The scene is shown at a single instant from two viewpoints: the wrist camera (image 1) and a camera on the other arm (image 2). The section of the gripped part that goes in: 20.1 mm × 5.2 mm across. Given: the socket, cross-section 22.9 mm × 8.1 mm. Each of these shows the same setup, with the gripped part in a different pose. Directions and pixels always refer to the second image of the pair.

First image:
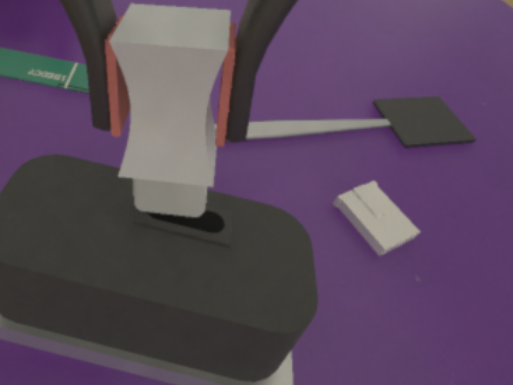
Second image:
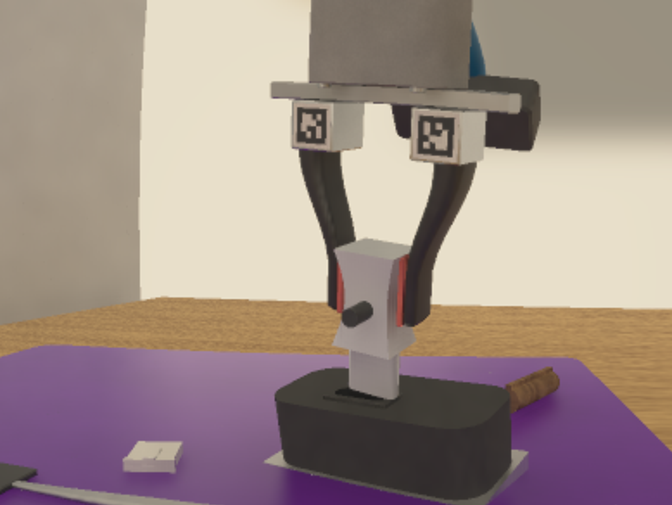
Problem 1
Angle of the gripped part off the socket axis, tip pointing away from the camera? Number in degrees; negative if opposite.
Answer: 5
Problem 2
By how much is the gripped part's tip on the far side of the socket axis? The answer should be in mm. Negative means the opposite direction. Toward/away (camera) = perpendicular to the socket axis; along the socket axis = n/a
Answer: -3
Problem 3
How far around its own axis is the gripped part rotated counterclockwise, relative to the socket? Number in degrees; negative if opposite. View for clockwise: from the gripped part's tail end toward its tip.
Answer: 2
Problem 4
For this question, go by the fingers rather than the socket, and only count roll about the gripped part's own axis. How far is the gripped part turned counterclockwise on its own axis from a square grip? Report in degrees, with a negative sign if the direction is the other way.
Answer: 0
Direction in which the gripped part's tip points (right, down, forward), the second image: [-0.04, 0.96, 0.28]

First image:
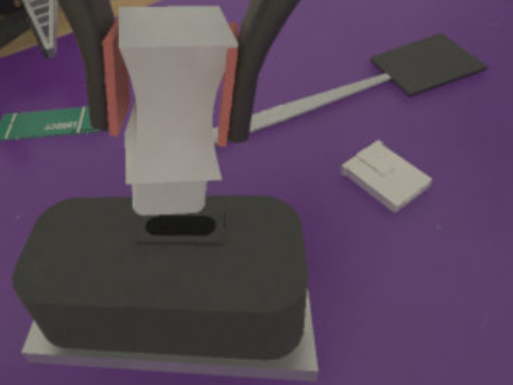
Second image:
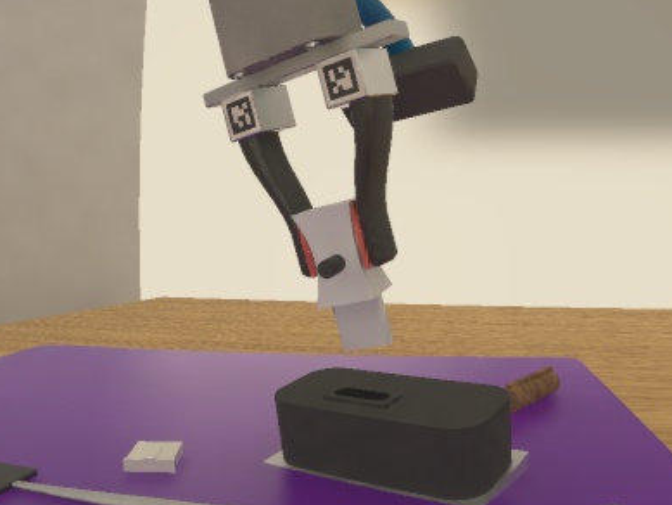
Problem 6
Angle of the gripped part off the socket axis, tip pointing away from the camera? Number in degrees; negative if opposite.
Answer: -3
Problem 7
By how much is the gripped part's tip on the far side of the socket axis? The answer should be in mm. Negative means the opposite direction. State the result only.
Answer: 6
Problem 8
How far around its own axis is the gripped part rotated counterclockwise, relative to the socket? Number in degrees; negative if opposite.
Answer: 13
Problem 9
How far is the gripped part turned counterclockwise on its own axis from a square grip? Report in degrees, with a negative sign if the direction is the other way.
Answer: 13
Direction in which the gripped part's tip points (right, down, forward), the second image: [0.25, 0.96, 0.15]

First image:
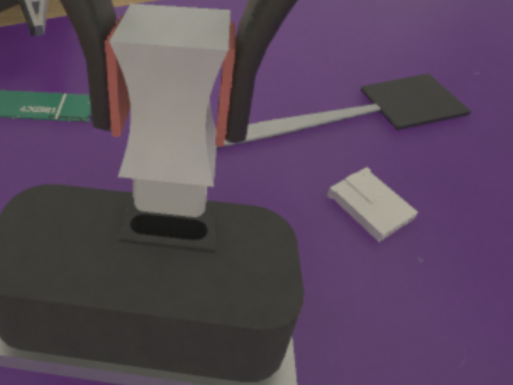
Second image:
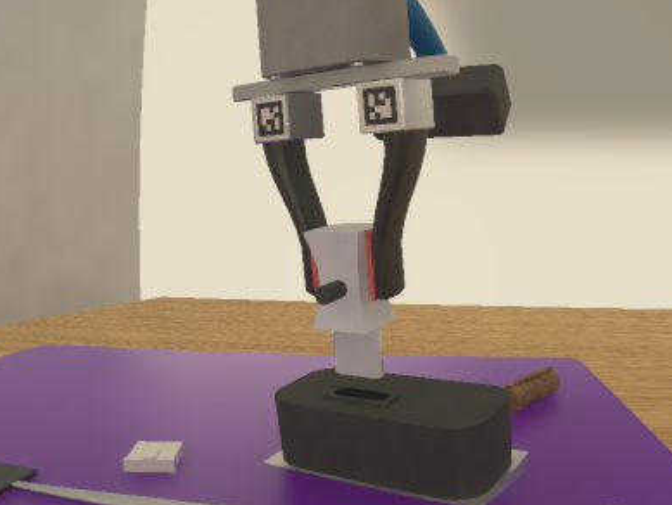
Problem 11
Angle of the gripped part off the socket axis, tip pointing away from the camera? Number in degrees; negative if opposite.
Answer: 0
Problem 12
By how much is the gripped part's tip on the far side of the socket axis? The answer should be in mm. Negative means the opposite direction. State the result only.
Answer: 0
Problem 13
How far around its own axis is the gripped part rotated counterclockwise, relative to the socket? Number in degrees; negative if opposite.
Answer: 0
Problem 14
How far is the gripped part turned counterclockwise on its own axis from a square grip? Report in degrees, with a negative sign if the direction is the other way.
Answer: 0
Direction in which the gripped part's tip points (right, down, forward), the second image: [0.08, 0.98, 0.19]

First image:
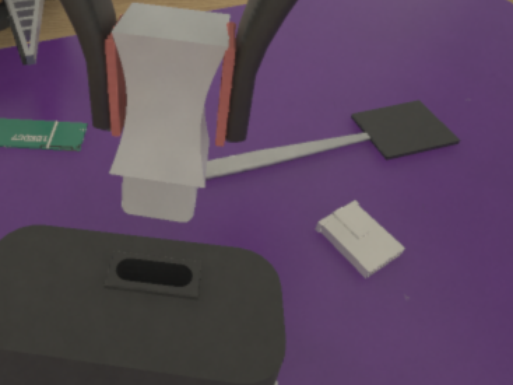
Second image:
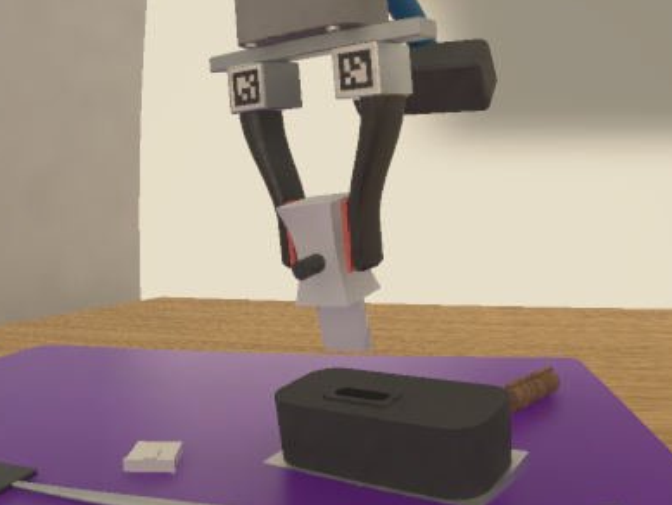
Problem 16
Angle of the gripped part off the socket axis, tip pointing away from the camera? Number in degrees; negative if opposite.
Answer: 2
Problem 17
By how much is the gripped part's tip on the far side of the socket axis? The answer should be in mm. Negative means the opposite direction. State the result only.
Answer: -5
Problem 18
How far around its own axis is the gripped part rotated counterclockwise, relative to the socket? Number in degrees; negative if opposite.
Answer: 0
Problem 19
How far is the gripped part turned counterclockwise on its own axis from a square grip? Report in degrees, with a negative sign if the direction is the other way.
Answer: 0
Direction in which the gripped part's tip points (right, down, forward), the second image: [0.17, 0.96, 0.23]
